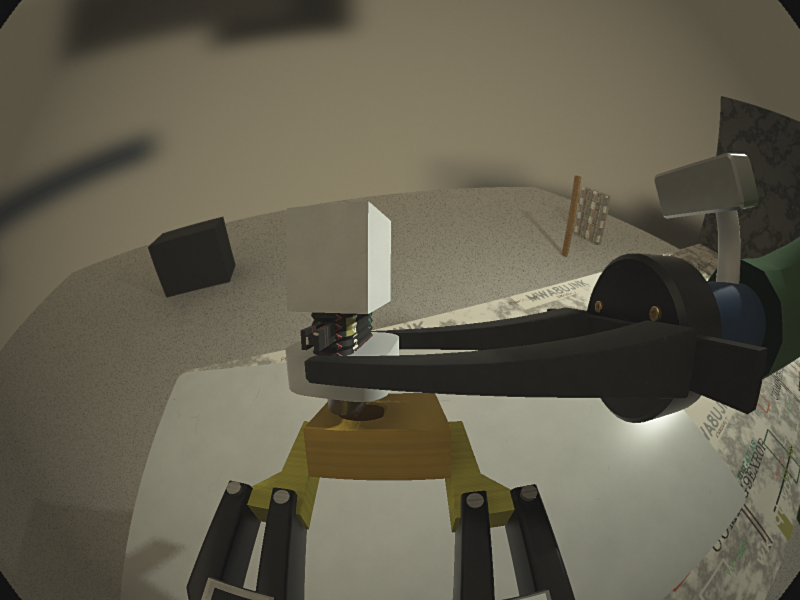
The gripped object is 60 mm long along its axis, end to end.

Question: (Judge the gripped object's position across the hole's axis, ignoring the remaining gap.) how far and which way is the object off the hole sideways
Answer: 4.7 mm left
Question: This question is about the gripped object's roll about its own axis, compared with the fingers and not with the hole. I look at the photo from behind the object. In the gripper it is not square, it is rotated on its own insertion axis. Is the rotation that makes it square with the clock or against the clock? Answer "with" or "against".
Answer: against
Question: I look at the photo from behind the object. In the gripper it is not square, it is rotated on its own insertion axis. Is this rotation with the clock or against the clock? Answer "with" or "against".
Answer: with
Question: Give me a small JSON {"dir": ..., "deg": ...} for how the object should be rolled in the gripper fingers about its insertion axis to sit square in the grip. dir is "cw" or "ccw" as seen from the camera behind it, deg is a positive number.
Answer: {"dir": "ccw", "deg": 6}
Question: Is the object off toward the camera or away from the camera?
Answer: away from the camera
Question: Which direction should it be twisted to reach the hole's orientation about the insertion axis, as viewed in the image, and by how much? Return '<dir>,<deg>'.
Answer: counterclockwise,8
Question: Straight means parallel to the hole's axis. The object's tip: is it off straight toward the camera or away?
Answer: Away, by 9°.
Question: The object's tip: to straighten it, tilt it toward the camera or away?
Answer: Toward, by 9°.
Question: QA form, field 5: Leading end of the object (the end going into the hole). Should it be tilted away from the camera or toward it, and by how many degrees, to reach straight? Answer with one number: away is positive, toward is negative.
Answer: -9°
